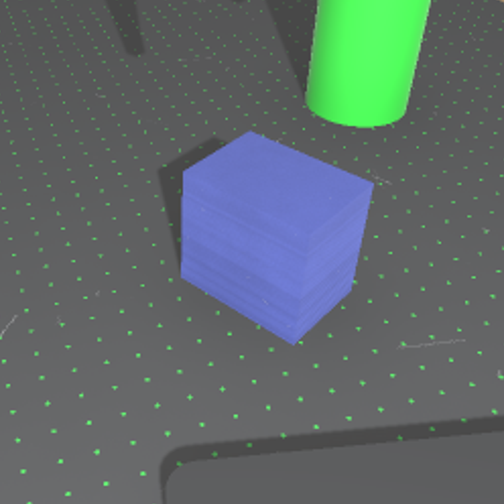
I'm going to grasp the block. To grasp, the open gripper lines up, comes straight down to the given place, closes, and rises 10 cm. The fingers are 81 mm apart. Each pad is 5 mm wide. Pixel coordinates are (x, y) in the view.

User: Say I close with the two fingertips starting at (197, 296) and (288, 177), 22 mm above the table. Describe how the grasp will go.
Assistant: It's held firmly, and lifts cleanly.
